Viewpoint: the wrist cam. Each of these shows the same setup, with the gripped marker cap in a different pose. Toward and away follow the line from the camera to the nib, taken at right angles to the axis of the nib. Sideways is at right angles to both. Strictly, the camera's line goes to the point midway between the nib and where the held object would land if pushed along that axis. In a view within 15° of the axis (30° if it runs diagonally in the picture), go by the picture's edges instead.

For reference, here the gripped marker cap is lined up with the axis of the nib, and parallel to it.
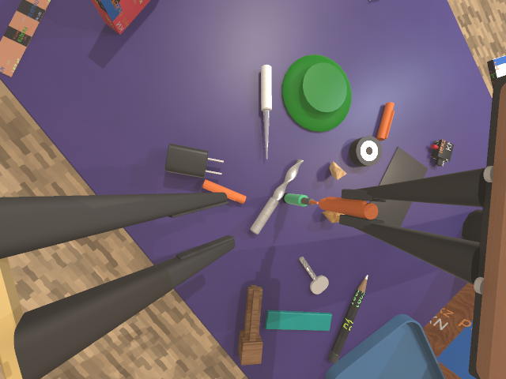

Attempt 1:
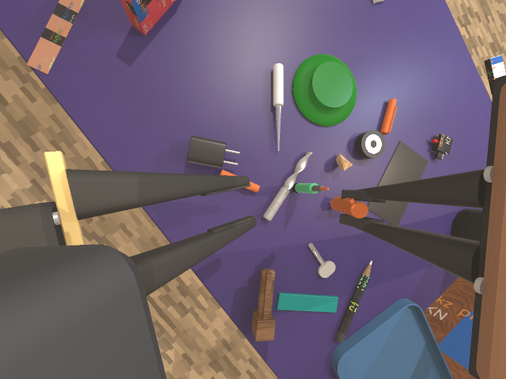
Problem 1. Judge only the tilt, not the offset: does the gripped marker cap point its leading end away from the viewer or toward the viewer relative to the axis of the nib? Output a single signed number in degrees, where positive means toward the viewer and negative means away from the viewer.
-20.2

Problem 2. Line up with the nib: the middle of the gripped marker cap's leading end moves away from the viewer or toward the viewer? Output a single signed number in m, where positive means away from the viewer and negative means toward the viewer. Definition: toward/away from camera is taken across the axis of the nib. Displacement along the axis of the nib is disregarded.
0.0082

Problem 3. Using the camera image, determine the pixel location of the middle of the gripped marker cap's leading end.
(336, 204)

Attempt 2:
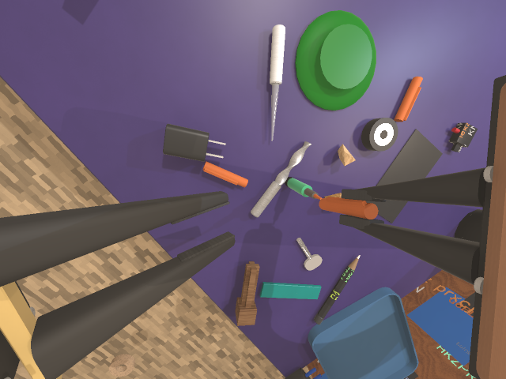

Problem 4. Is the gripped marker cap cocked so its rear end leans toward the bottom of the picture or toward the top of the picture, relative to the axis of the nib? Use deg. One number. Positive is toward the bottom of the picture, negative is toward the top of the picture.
-11.7

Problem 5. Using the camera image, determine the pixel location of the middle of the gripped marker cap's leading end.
(324, 204)

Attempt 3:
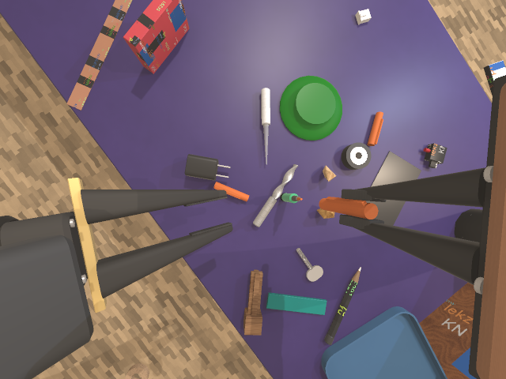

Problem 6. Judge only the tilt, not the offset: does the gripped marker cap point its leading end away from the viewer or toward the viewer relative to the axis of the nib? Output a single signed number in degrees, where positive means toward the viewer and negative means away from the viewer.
6.7

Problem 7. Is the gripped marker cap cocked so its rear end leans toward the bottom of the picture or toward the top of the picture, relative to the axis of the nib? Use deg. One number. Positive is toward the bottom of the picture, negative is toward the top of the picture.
0.6

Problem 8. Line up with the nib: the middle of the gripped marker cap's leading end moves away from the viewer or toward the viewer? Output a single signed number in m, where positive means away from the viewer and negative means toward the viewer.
-0.0005

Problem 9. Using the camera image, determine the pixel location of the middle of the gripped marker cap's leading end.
(324, 204)

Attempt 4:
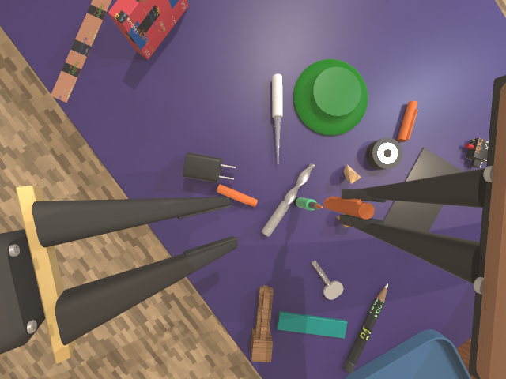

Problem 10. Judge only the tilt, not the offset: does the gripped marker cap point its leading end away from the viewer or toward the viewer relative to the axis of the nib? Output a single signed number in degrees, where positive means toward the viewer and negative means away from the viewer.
0.0

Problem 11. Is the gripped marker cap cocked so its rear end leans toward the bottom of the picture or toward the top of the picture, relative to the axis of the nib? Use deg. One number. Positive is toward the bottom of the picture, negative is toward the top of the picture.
0.6

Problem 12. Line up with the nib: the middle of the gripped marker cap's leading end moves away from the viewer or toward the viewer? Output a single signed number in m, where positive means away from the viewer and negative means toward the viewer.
-0.0001

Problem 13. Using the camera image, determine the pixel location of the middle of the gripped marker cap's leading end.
(329, 203)
